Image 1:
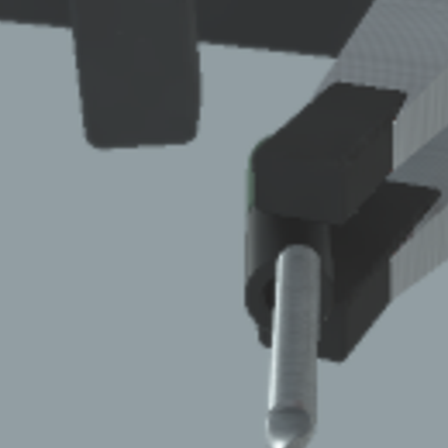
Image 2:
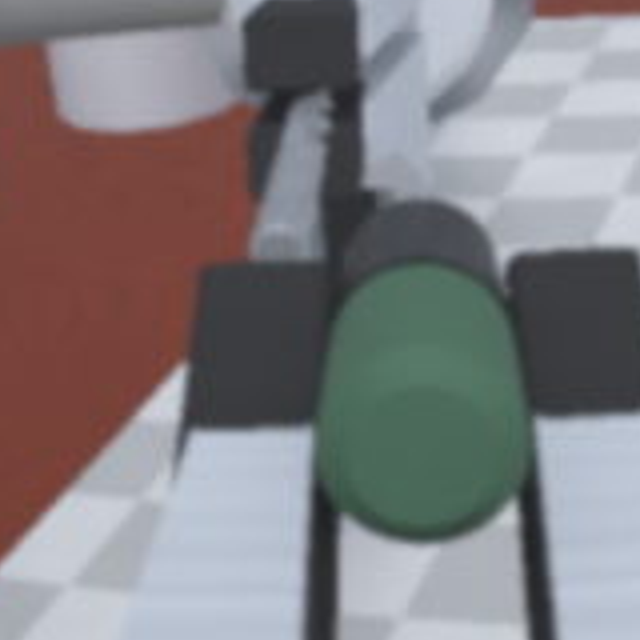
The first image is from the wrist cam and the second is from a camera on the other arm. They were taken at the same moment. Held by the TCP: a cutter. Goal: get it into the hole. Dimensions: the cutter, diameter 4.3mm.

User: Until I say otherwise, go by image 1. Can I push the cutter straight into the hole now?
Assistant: No. Tilt the cutter's rear end 2 degrees right, pivoting on its leading end. Shift the cutter 1 mm left and 11 mm farther from the camera. Then guide it straight in.
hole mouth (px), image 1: (289, 298)
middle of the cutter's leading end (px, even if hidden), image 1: (298, 261)
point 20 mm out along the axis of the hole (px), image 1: (292, 391)
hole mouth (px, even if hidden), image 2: (421, 271)
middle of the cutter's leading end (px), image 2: (277, 253)
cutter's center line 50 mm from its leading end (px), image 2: (308, 124)
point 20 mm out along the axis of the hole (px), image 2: (421, 211)
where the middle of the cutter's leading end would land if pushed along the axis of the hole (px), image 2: (265, 290)
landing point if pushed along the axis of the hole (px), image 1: (296, 214)
